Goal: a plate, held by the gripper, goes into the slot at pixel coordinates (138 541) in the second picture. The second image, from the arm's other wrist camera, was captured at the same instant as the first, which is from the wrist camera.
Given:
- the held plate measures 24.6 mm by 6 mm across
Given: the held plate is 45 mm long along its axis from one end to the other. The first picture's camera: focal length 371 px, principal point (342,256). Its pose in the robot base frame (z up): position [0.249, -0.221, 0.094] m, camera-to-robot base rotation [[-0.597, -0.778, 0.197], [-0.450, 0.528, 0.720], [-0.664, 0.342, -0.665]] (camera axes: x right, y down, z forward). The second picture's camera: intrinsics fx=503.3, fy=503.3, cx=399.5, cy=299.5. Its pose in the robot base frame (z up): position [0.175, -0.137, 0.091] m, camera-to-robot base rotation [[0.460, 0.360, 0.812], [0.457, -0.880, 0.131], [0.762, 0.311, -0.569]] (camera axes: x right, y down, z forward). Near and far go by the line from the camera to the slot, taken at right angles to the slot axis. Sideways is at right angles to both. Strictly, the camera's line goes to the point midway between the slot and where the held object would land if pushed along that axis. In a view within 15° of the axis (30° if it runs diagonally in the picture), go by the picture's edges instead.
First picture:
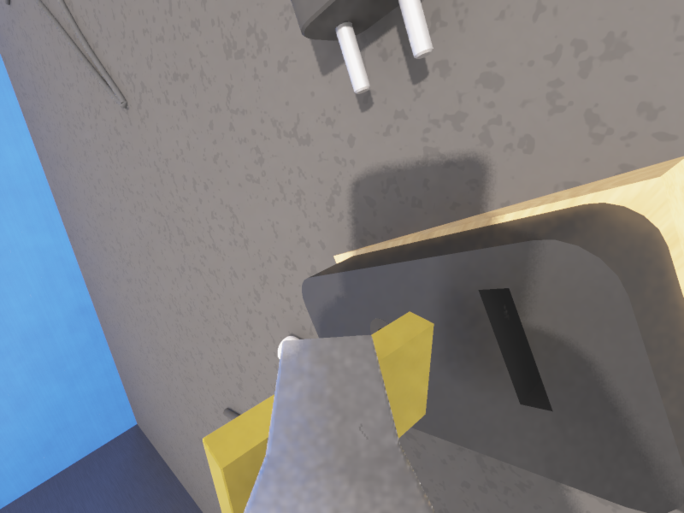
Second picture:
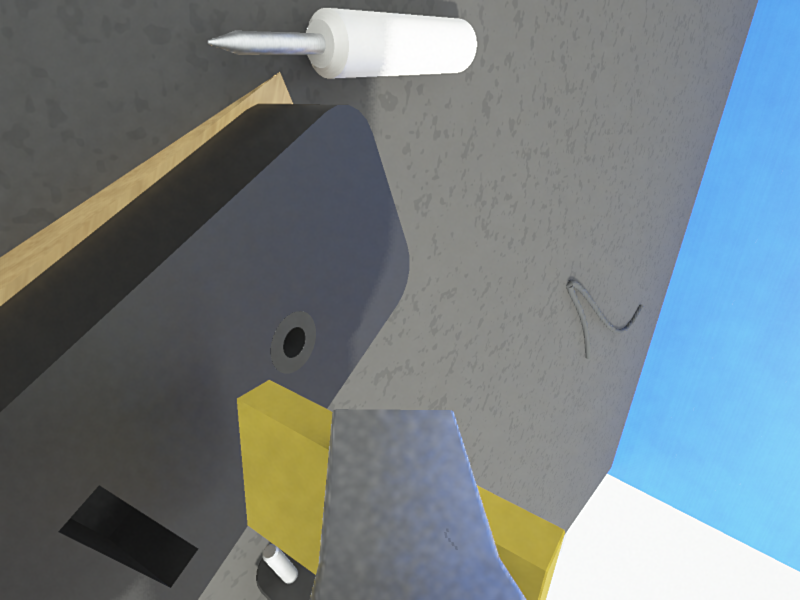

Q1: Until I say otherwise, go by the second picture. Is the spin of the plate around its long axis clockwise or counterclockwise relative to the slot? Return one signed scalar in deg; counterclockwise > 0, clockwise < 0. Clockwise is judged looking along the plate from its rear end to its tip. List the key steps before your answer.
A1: Across its tip, its midline runs from (241,465) to (271,444)
Matched to the slot, that would run from (244,471) to (269,438)
So it's rolled about 27° clockwise
=> -27
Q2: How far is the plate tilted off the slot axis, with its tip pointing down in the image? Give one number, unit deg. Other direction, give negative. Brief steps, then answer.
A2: Tip at (257,454)
10 mm back along its center line: (305,484)
If it were straight, that would be at (305,479)
The difference has a component of 4.1 px down in the image
At about 7.42 px/mm, that's 4.1 / 7.42 = 0.6 mm
Its rear end leans asin(0.6 / 10) = 3° that way, so its tip points up in the image
=> -3
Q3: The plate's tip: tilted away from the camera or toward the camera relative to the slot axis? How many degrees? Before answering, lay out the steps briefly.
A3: If it were straight, the plate would be seen about 52° from end-on
It's seen about 55° from end-on
Its rear end leans 55 - 52 = 3° away from the camera, so its tip points toward the camera
=> toward, 3°
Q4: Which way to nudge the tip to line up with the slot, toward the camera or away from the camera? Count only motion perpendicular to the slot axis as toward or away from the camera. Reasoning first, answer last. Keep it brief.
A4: The second picture: tip at (257,454), slot at (138,541)
The first picture: tip at (418,364), slot at (514,349)
Let g be the gap along the axis, d the offset away from the second picture's camera, and s the offset downward in the second picture
s ≈ -17.9 mm
In the second picture it looks 5.2 mm out along the axis: 0.73 g + 0.68 d + 0.09 s = 5.2
In the first picture it looks 16.1 mm out along the axis: 0.7 g - 0.42 d - 0.58 s = 16.1
Solving: g = 8.6 mm, d = 0.8 mm
=> toward
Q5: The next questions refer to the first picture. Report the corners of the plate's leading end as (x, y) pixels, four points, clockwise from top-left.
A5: (410,311), (434,323), (425,413), (405,398)
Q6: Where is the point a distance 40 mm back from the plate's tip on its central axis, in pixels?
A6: (254,488)
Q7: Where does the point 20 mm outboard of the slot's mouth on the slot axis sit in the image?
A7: (452,412)
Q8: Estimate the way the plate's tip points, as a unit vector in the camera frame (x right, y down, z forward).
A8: [0.75, -0.30, 0.59]
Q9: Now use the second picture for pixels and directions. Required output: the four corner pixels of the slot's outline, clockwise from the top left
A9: (99,484), (198,548), (170,588), (57,531)
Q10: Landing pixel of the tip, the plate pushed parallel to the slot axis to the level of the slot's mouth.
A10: (219,435)
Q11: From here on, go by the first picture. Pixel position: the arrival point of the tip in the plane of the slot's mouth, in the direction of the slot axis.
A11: (442,344)
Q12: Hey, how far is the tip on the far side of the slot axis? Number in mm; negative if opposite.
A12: +15.0
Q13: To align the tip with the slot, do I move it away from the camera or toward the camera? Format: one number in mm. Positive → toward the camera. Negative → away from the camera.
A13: +15.0
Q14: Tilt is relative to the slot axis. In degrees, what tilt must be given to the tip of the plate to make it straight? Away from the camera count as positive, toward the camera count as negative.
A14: -4°
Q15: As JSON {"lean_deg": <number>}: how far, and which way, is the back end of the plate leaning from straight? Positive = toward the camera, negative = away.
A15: {"lean_deg": 4}
